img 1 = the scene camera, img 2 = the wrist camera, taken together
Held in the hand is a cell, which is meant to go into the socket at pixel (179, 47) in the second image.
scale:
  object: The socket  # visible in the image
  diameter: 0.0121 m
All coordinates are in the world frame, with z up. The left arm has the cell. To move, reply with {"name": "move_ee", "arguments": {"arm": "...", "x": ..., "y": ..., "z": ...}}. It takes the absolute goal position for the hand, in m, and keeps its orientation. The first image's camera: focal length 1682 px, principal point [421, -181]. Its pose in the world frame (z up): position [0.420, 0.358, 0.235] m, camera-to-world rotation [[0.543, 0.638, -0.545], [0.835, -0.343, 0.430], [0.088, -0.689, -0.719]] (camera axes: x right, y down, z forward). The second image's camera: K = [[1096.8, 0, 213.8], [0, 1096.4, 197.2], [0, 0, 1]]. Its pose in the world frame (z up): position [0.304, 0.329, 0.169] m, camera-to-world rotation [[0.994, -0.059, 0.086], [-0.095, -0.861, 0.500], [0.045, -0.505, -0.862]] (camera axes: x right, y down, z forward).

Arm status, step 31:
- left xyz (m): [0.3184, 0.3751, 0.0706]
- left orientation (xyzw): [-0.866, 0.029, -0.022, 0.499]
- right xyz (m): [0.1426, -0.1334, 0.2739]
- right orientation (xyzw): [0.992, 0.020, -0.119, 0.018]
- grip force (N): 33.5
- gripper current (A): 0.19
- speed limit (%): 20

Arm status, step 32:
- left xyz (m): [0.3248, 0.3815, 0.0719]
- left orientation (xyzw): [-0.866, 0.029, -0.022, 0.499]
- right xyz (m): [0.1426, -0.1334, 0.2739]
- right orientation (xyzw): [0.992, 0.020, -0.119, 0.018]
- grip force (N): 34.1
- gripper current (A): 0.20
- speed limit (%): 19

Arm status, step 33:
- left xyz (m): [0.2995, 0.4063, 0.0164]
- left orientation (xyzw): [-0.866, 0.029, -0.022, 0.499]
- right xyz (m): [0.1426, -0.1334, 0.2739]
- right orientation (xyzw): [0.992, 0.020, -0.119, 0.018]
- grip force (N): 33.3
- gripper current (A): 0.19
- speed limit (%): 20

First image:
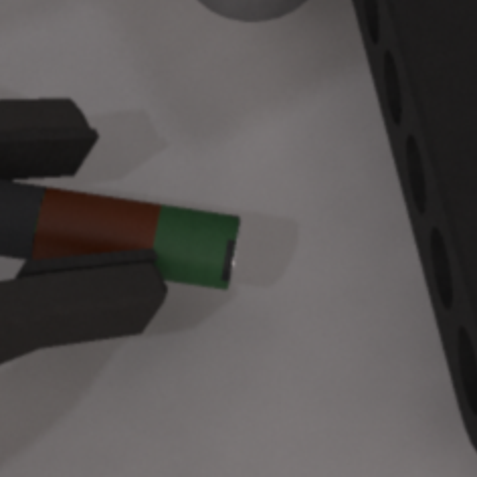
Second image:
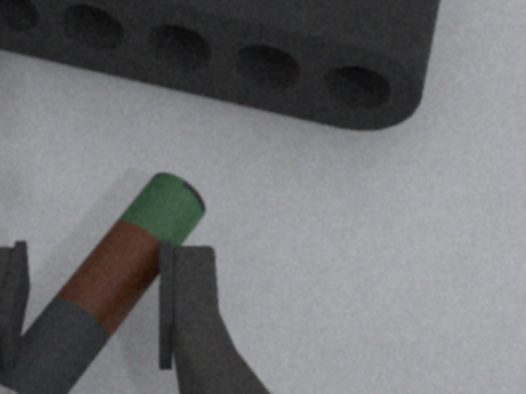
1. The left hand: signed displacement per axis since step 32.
[-0.0253, 0.0248, -0.0555]
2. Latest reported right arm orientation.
[0.992, 0.020, -0.119, 0.018]
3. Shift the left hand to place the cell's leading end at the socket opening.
{"name": "move_ee", "arguments": {"arm": "left", "x": 0.3017, "y": 0.4359, "z": 0.0169}}
